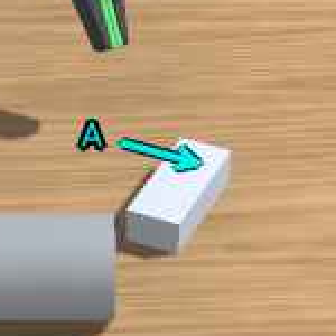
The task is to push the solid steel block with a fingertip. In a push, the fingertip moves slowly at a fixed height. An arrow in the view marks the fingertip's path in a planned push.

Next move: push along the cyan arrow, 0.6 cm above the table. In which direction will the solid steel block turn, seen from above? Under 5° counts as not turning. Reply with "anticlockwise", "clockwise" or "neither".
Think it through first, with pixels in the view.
The push goes from (123, 143) to (196, 162).
In the view, it goes mostly right.
The center of mass is at (179, 194).
The push's line passes above the center of mass.
Pushing right, above the center of mass, turns it clockwise.
Answer: clockwise
